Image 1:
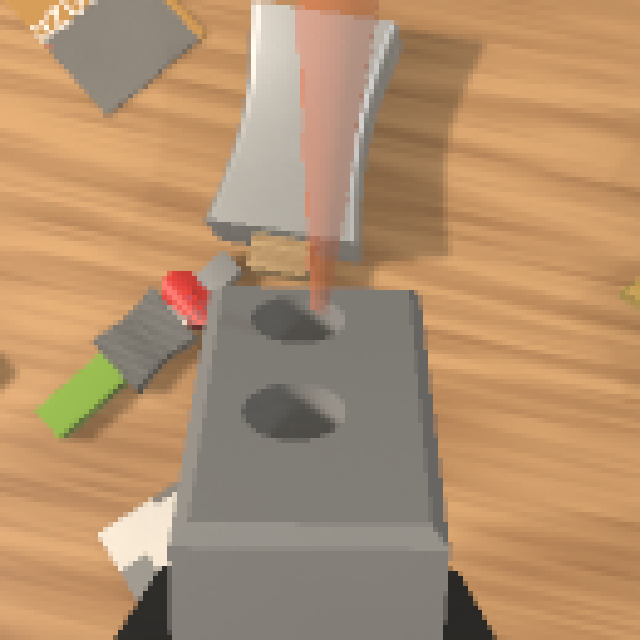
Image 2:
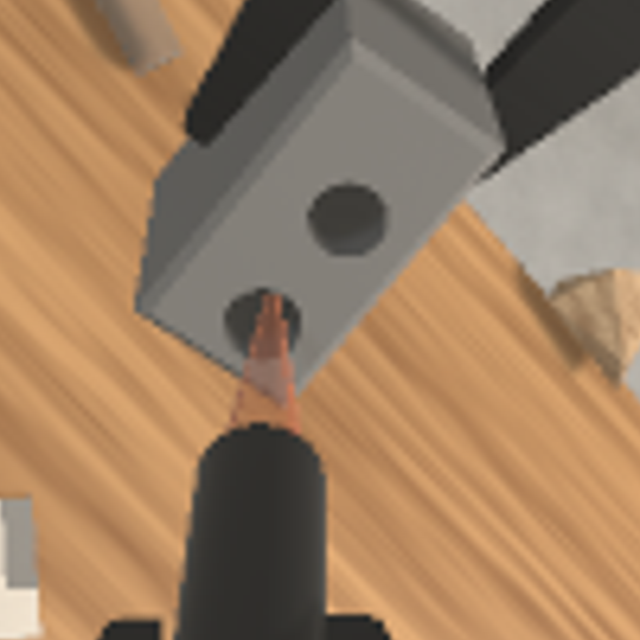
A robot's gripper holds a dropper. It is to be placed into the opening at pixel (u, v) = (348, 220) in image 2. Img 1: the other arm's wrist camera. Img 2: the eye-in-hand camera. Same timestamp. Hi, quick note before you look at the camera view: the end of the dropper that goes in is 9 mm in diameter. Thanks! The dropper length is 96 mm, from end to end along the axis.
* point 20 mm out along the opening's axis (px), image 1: (297, 220)

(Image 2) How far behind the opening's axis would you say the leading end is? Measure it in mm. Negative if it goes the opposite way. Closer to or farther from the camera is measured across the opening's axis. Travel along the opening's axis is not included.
8.1

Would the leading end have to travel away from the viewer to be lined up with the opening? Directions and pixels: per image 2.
no
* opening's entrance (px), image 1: (294, 410)

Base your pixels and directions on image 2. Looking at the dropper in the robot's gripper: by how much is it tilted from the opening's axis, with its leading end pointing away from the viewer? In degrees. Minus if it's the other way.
1

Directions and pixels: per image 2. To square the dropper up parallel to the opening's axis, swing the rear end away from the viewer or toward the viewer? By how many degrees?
1° away
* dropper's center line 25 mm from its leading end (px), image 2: (265, 399)
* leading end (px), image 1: (319, 309)
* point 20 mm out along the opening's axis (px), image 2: (354, 293)

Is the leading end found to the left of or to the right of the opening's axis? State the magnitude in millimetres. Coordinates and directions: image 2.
9.4 mm left
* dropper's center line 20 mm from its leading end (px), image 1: (330, 124)
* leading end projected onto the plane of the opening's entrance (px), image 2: (272, 284)
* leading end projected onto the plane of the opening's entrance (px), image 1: (318, 344)
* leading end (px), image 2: (272, 300)
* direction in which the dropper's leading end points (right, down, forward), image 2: [-0.03, -0.34, 0.94]
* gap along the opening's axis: 4.2 mm
